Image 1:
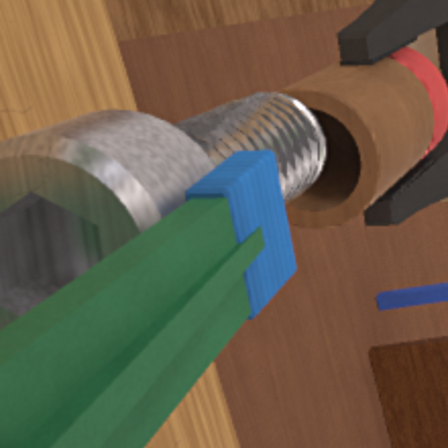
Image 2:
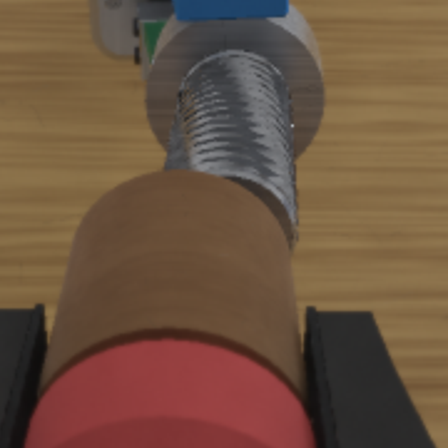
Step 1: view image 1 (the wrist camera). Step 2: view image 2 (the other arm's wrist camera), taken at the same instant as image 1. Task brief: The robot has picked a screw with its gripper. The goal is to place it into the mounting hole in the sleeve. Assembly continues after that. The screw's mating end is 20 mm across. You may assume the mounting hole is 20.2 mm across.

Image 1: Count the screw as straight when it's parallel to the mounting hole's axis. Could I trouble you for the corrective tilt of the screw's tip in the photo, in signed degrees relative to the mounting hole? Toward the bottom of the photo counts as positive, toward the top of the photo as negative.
-3°

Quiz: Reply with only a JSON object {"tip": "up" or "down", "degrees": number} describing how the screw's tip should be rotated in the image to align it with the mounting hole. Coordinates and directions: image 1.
{"tip": "up", "degrees": 3}

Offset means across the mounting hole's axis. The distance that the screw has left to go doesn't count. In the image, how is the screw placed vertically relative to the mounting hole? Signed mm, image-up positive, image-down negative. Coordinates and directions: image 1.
+6 mm

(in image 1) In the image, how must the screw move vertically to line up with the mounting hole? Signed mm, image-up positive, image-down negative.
-6 mm

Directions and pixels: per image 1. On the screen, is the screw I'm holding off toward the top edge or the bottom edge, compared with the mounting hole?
top

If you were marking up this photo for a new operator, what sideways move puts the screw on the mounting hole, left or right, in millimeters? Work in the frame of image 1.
Right, 2 mm

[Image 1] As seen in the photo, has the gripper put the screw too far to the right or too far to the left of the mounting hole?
It has put it too far to the left.

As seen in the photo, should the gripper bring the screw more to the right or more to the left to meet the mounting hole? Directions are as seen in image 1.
It should bring it more to the right.
